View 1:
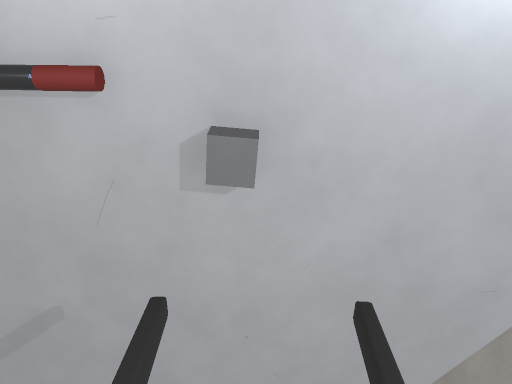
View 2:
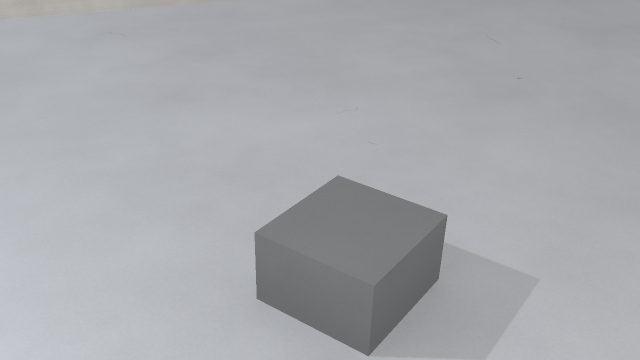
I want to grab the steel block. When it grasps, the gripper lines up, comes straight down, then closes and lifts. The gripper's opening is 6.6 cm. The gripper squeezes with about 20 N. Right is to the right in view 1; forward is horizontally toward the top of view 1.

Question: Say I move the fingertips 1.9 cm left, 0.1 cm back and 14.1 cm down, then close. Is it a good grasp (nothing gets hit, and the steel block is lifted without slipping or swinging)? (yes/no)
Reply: yes

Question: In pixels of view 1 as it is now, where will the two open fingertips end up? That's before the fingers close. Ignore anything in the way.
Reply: [187, 162] and [284, 163]

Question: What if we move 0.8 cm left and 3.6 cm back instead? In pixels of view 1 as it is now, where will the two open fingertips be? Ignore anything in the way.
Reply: [156, 374] and [323, 378]

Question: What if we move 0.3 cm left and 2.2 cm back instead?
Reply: [165, 350] and [339, 355]
